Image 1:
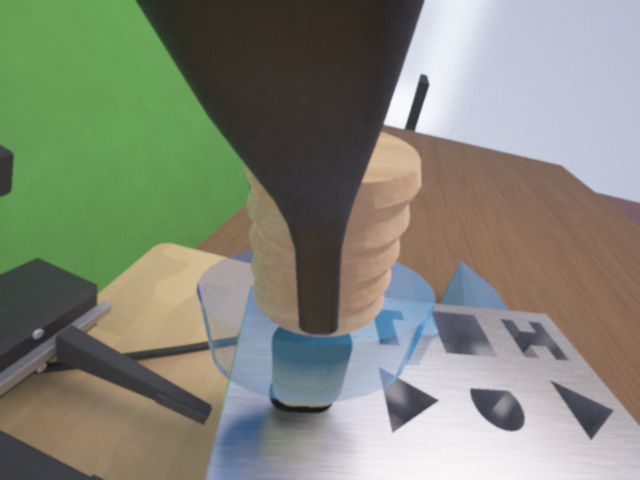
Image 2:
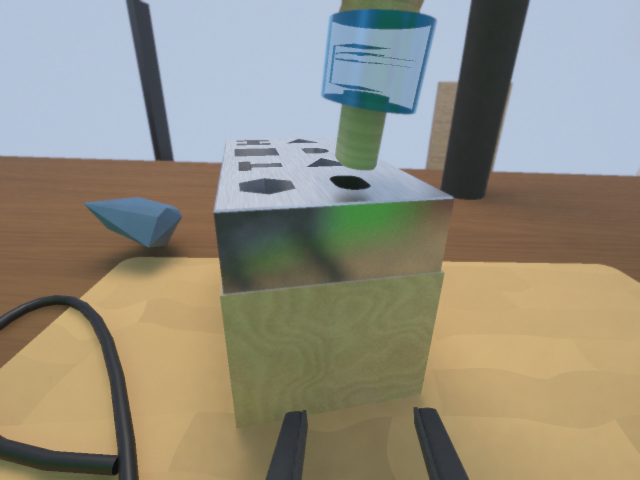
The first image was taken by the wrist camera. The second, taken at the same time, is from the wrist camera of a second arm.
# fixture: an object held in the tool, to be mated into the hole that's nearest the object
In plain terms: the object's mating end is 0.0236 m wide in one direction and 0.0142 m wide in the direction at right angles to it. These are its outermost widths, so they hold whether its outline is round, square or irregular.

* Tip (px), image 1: [307, 385]
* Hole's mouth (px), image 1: [302, 392]
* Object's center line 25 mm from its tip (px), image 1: [312, 343]
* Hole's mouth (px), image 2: [349, 182]
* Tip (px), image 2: [354, 162]
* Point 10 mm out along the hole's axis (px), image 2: [350, 157]
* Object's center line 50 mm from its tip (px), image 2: [378, 18]
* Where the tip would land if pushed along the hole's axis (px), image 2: [353, 181]
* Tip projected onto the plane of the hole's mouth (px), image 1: [304, 398]
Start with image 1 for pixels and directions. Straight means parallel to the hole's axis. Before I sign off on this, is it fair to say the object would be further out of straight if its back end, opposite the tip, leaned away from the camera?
No
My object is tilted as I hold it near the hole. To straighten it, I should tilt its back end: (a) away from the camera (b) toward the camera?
a
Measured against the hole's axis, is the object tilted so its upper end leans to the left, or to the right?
Left
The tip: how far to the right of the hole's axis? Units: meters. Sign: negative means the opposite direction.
0.0012
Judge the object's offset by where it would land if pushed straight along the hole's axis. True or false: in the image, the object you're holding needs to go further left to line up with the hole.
True
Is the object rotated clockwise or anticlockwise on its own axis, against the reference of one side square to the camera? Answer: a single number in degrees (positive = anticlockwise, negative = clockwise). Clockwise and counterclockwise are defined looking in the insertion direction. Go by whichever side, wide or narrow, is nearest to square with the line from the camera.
6
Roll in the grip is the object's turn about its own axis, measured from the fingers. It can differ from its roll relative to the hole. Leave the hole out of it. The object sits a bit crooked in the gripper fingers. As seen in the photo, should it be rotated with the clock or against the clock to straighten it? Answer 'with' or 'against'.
with
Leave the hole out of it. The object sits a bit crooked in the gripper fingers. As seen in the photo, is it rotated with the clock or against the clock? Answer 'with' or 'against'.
against
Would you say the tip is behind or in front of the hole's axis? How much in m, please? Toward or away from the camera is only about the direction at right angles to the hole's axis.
In front, 0.0018 m
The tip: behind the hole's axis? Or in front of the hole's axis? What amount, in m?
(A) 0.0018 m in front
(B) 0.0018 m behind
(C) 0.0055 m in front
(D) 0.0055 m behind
A
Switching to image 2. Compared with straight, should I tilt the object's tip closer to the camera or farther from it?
Closer to the camera.
